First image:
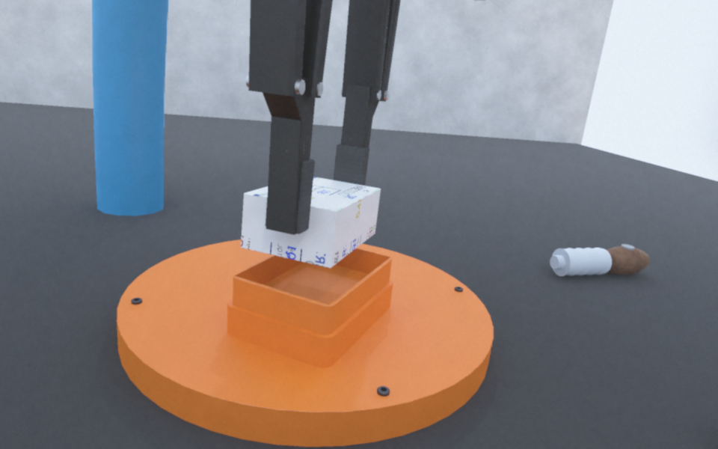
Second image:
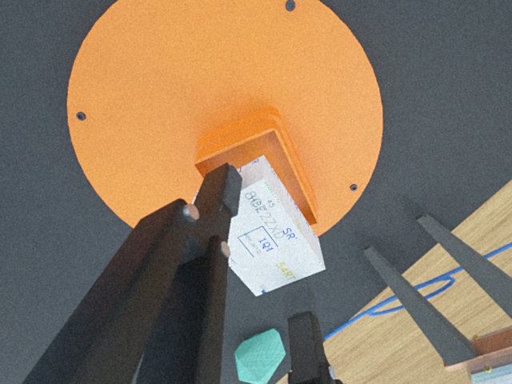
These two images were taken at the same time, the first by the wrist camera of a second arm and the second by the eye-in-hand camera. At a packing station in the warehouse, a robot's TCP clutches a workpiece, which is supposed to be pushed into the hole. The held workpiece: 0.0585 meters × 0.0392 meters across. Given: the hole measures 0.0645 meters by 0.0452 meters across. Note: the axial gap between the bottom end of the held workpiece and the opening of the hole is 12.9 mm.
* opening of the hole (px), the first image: (319, 265)
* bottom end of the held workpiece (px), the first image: (314, 240)
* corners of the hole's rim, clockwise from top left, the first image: (234, 275), (312, 237), (390, 257), (328, 304)
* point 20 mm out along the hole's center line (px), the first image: (322, 224)
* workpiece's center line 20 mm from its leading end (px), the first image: (318, 196)
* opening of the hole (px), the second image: (259, 195)
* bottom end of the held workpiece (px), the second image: (259, 215)
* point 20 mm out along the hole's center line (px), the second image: (260, 218)
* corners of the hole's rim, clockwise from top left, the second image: (194, 164), (274, 129), (317, 223), (248, 246)
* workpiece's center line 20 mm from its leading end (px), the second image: (259, 241)
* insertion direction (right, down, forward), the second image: [0.00, -0.55, 0.83]
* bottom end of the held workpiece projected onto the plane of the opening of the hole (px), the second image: (259, 201)
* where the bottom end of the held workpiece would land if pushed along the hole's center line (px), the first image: (312, 267)
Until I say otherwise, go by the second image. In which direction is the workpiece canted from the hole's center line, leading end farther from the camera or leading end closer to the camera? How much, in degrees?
farther, 2 deg
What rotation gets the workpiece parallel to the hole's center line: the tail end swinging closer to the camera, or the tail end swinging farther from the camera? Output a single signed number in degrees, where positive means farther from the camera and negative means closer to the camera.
2
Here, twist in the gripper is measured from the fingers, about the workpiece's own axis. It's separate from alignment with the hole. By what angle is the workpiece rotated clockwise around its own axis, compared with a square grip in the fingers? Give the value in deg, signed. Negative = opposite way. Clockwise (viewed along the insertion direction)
0
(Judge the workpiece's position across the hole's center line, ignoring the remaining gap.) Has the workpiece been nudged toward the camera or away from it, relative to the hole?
Away from it
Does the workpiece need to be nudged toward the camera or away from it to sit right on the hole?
Toward it
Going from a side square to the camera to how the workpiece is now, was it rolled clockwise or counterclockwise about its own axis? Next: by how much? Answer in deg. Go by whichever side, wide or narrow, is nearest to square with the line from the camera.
counterclockwise, 32 deg
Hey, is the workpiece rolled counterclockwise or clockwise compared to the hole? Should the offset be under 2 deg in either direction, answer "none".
counterclockwise
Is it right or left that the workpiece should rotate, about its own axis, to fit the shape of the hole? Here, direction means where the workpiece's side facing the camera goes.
right
